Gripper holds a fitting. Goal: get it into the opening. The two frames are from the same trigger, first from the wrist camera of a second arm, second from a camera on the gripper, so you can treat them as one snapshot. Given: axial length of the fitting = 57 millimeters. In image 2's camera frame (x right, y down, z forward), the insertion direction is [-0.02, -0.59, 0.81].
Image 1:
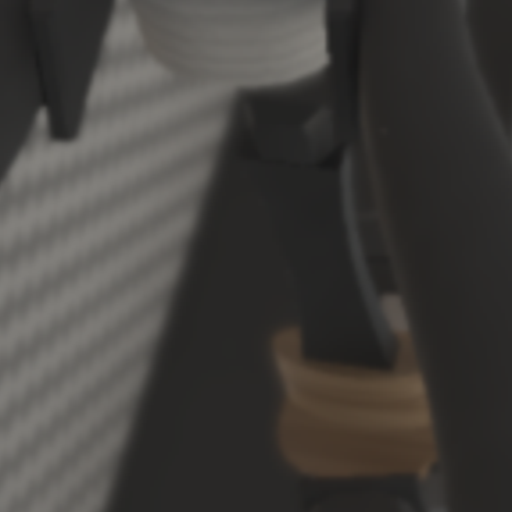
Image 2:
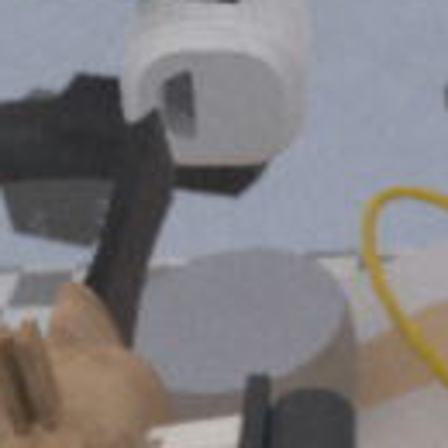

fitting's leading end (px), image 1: x=282, y=112
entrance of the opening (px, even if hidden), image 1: x=250, y=34
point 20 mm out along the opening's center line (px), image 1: x=277, y=180
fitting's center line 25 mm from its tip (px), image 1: x=330, y=281
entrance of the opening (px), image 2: x=177, y=106
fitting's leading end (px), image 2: x=155, y=136
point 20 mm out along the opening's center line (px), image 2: x=157, y=220
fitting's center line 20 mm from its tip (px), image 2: x=126, y=245
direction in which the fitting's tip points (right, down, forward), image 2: [0.00, -0.53, 0.85]
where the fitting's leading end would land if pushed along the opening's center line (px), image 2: x=163, y=92
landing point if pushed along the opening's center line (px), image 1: x=270, y=48
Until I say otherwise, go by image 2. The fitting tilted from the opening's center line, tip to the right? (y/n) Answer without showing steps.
yes
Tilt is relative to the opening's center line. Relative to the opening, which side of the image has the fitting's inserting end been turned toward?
Right
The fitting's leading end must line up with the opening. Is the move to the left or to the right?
right
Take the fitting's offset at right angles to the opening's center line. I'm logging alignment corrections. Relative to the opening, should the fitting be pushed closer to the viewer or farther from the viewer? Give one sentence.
It should be pushed farther from the viewer.
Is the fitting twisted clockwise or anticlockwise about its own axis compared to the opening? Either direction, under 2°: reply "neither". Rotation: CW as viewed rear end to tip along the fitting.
anticlockwise
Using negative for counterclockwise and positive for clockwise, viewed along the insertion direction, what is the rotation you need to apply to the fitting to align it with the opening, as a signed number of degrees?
+10°
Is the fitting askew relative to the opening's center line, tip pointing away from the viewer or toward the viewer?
away
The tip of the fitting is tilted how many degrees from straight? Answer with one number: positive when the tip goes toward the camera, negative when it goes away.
-4°
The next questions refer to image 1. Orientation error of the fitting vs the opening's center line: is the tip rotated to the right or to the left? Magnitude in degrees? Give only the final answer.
4° left
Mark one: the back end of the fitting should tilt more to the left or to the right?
left
